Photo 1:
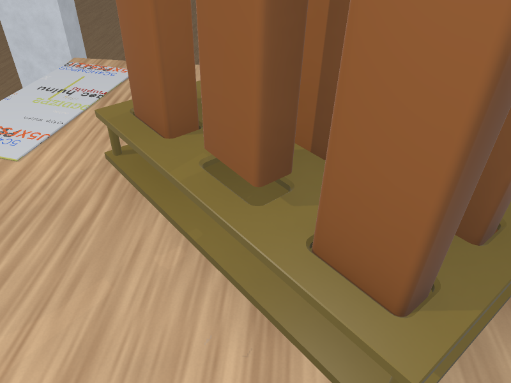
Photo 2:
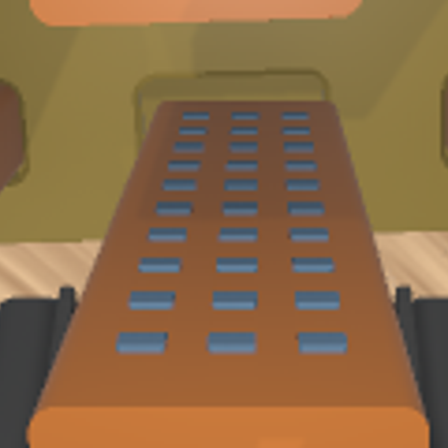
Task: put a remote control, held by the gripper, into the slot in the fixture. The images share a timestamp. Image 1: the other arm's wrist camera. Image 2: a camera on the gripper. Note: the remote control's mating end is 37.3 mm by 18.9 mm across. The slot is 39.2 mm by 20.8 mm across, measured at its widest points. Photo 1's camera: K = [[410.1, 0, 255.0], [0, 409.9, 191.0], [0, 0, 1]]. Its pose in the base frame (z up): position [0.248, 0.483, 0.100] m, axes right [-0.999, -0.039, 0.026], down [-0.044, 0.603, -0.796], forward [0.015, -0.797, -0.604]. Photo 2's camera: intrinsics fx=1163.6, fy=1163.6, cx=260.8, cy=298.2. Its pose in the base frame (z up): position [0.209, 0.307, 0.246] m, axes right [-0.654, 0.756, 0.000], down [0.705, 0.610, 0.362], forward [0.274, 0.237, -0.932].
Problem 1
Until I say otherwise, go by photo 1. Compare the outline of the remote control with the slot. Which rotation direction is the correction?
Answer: Counterclockwise
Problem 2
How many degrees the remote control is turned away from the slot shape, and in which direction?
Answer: 2° clockwise
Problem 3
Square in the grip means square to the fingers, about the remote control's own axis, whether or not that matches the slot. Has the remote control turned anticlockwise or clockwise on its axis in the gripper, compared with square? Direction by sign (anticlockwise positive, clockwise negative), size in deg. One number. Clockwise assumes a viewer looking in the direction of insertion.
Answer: 0
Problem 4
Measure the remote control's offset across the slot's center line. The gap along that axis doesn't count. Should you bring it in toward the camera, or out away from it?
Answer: Out away from it
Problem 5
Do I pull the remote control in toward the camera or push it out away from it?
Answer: Push it out away from the camera, 3.4 mm.
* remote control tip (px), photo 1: [246, 158]
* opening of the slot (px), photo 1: [245, 173]
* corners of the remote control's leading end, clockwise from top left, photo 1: [201, 146], [237, 133], [295, 171], [257, 189]
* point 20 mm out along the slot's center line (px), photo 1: [245, 132]
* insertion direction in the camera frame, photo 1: [-0.03, 0.80, 0.60]
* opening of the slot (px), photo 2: [233, 126]
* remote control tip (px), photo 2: [246, 145]
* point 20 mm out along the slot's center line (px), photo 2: [230, 149]
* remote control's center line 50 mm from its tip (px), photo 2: [243, 217]
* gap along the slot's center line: 10.0 mm
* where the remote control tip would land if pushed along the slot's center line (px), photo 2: [247, 134]
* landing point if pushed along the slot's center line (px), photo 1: [246, 178]
